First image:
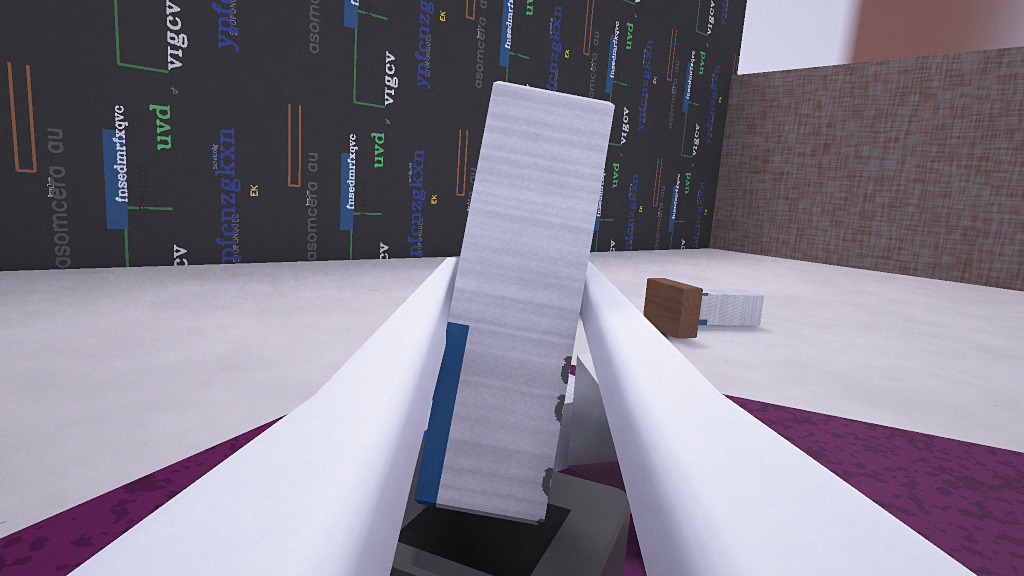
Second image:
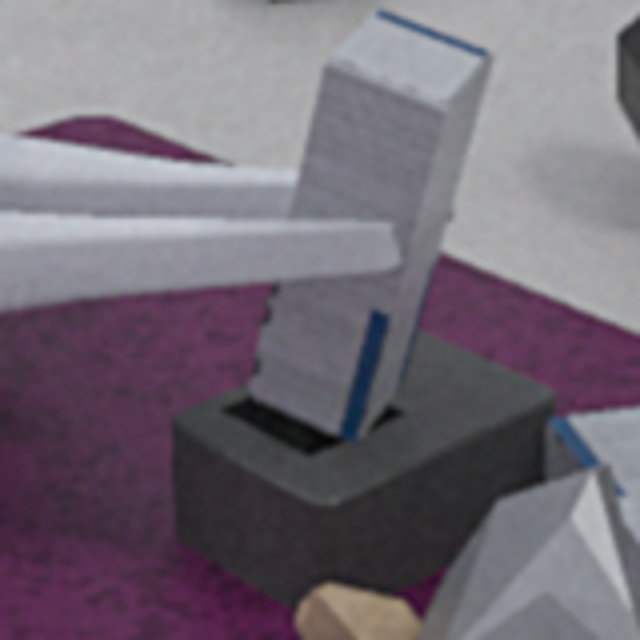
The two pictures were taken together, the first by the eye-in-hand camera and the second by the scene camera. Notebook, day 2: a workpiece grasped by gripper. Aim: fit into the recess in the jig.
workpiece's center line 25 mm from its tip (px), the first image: (503, 368)
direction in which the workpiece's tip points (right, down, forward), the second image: [-0.11, 0.82, 0.56]
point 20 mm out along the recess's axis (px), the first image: (493, 424)
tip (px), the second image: (325, 390)
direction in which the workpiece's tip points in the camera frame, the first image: [-0.18, 0.98, -0.10]
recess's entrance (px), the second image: (312, 411)
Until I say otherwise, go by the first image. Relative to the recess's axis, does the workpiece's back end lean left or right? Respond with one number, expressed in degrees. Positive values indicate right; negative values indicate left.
7
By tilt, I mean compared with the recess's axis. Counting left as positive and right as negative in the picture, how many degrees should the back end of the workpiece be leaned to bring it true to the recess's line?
7°
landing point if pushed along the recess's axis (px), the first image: (478, 517)
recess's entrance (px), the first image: (486, 523)
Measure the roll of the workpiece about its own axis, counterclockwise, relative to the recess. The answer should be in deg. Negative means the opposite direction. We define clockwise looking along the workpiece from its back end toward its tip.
23
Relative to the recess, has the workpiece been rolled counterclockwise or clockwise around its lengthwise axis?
counterclockwise
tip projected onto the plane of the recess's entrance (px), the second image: (325, 409)
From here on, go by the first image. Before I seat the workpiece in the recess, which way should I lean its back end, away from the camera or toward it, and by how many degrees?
Toward the camera, by 15 degrees.
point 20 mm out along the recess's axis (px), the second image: (311, 318)
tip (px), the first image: (479, 497)
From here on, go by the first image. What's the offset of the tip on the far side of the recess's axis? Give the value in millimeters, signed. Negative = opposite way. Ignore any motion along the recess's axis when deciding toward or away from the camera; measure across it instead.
1.9
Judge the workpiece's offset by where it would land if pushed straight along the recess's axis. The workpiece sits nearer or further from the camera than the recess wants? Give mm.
Further, 1.9 mm.
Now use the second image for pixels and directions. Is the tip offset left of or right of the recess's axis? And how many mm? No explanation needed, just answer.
2.4 mm right
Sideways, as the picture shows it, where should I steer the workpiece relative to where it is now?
Further left
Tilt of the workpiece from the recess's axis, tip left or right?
left
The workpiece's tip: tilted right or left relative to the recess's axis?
left
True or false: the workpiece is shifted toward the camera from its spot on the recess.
False
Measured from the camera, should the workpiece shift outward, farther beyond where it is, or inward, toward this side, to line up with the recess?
Inward
